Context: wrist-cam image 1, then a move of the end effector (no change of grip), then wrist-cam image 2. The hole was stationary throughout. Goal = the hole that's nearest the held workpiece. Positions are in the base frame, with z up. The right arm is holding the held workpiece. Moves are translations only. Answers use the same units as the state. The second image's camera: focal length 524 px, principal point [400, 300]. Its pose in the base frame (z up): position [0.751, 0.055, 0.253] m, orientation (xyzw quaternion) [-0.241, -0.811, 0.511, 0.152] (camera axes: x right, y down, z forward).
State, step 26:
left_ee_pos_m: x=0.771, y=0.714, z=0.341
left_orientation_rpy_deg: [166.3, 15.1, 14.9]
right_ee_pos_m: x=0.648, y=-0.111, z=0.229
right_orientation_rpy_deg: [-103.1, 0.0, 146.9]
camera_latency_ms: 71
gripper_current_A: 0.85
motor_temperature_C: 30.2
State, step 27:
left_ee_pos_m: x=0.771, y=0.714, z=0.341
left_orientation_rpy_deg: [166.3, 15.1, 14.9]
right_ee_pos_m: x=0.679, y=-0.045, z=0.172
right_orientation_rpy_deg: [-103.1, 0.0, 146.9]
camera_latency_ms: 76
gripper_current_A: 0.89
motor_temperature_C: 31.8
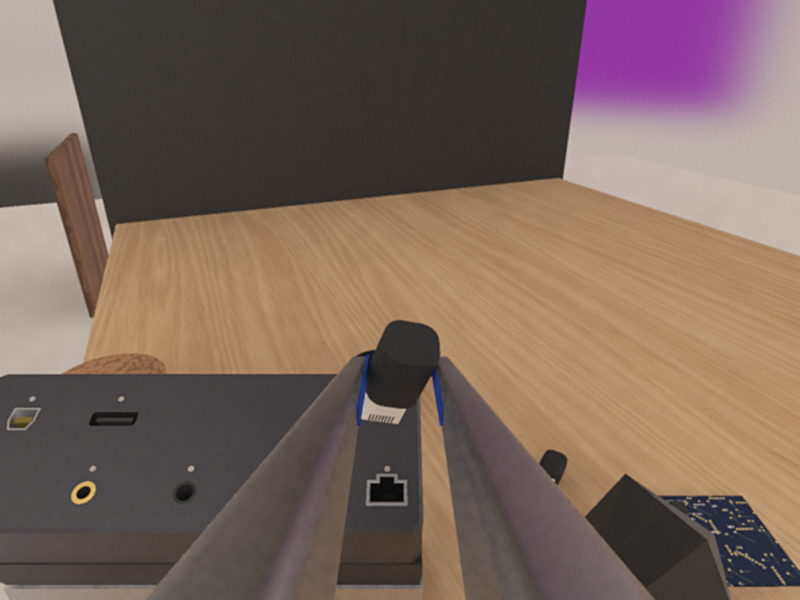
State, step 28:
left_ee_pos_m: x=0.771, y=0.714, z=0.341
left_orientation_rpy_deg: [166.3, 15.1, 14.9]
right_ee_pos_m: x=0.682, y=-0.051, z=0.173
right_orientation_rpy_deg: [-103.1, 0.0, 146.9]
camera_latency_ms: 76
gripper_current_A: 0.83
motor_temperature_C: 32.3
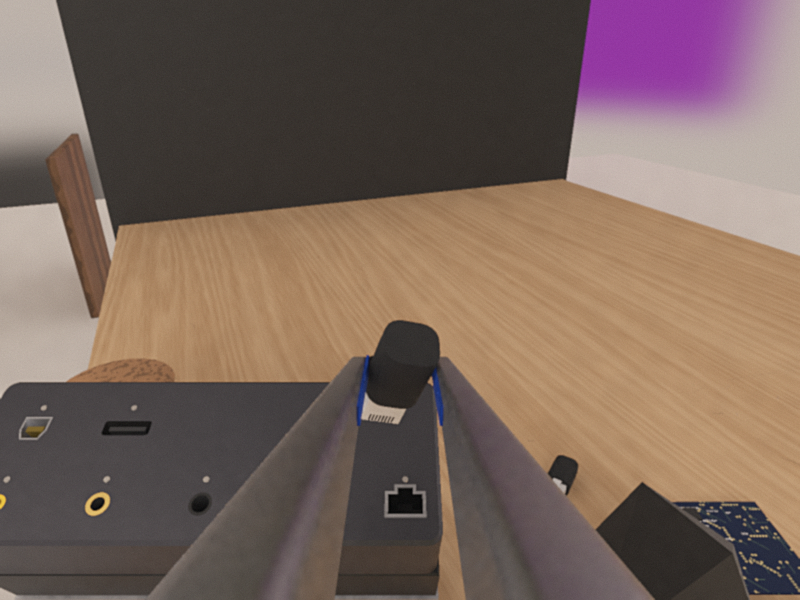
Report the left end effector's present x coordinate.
0.771

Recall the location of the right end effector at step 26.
x=0.648, y=-0.111, z=0.229
